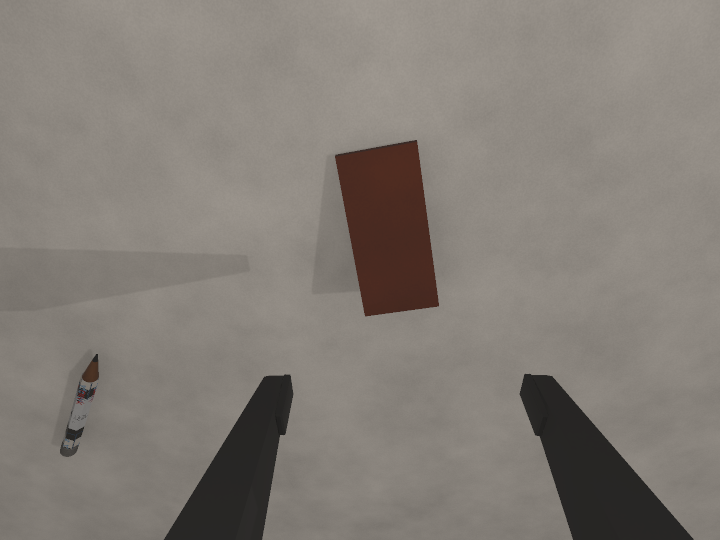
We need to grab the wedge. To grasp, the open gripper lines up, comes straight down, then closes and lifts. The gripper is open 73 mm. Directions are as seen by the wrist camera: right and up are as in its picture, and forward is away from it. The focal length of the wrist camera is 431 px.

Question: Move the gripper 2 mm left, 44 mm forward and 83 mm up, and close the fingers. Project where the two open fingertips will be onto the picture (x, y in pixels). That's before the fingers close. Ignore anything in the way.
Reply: [304, 160] and [477, 156]

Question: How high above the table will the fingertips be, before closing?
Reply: 7 mm

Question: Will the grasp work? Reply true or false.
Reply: false

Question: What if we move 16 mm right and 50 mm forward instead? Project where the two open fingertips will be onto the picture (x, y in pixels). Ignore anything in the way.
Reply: [347, 353] and [515, 352]

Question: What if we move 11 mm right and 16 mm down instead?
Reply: [326, 433] and [556, 433]

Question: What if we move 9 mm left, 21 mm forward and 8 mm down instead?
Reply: [277, 391] and [475, 391]
